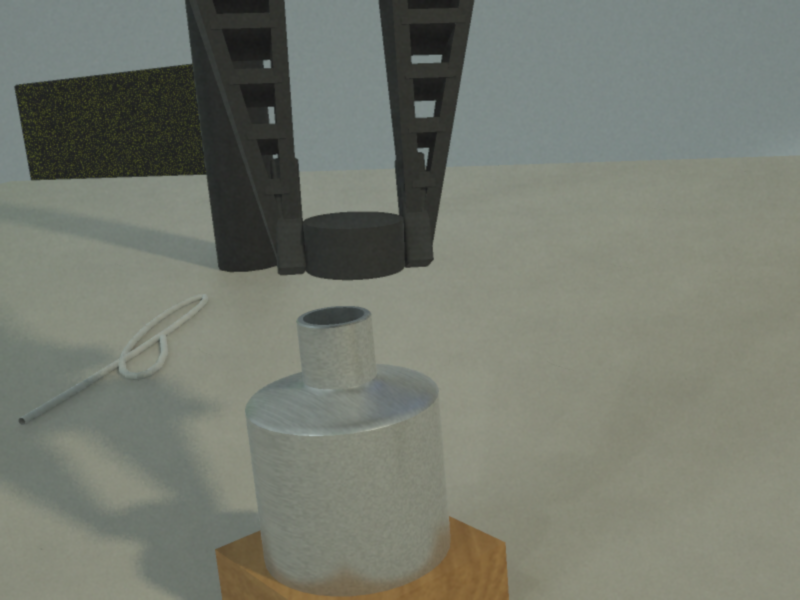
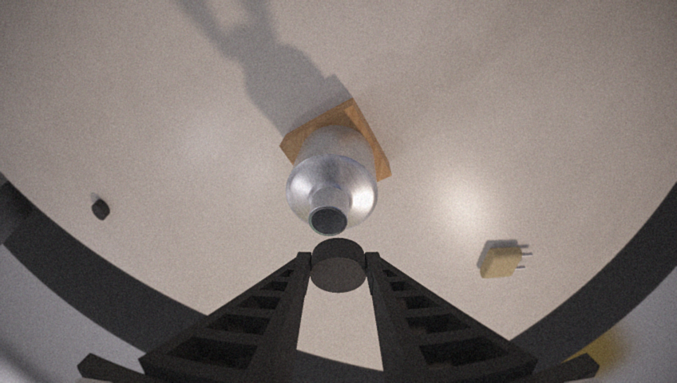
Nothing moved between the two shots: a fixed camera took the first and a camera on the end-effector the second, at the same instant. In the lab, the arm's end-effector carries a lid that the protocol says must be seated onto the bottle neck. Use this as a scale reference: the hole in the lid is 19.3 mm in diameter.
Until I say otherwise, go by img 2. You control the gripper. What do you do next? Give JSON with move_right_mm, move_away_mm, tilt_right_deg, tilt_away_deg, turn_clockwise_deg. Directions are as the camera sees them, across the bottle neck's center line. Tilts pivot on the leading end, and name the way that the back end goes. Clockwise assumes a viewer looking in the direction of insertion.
{"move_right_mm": -6.1, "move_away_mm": -7.9, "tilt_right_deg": -3, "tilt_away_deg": 0, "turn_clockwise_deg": 0}
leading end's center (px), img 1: (355,269)
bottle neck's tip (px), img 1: (333,315)
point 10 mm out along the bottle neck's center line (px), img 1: (329,274)
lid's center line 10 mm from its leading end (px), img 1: (353,225)
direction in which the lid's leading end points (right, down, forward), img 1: [0.03, 0.97, 0.25]
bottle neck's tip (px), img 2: (327,222)
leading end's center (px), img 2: (338,256)
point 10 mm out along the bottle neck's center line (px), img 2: (325,237)
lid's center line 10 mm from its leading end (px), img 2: (338,274)
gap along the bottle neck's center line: 12.6 mm
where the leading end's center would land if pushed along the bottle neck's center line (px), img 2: (339,236)
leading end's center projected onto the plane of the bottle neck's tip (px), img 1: (360,322)
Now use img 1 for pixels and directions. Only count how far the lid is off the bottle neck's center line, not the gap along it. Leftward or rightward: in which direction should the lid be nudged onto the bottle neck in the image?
Leftward
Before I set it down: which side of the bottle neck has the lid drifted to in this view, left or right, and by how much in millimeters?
Right, 6.0 millimeters
